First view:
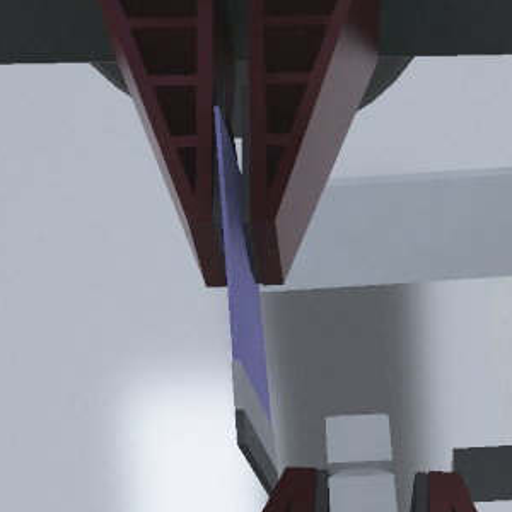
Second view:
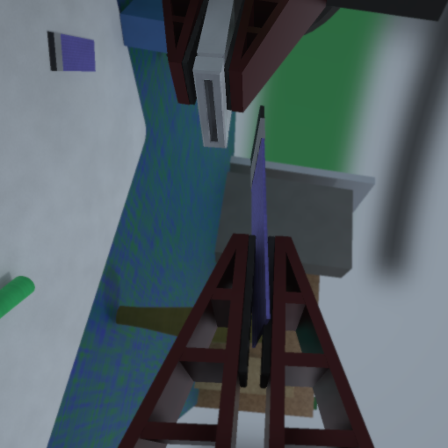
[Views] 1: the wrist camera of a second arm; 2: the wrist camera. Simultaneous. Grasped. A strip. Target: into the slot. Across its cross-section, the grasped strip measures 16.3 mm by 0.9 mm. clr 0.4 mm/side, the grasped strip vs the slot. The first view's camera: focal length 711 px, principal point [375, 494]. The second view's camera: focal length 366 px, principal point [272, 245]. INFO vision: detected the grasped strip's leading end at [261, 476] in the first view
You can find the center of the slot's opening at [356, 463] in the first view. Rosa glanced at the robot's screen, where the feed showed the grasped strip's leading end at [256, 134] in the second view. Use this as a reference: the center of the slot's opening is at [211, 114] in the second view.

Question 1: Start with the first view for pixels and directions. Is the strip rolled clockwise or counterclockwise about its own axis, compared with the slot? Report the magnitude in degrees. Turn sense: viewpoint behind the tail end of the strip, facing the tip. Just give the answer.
clockwise, 7 degrees
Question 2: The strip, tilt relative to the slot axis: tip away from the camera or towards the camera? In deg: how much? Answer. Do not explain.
0 degrees
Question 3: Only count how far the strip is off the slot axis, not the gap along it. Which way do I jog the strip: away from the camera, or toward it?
toward
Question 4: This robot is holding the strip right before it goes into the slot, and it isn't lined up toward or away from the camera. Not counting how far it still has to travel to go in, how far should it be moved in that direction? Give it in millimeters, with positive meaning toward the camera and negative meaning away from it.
+4.5 mm
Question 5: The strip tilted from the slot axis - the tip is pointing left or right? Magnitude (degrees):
right, 4 degrees
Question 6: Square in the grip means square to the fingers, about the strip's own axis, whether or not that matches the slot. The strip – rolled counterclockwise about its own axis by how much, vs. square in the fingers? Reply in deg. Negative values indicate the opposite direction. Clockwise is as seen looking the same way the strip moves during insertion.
-7
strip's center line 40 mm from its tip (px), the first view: [237, 204]
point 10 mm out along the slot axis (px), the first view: [350, 382]
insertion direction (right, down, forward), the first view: [0.07, 0.92, -0.40]
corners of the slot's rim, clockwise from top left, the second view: [203, 80], [211, 81], [217, 142], [210, 142]
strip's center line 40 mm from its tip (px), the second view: [259, 289]
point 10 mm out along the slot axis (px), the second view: [205, 146]
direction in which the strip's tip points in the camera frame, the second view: [-0.03, -0.86, 0.51]
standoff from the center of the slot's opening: 1.0 mm
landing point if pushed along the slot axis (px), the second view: [257, 131]
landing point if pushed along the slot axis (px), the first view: [261, 484]
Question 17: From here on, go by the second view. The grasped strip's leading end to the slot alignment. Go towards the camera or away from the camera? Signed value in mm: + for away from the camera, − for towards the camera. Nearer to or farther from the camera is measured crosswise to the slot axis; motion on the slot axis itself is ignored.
-2.6
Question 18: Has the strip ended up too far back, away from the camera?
Yes
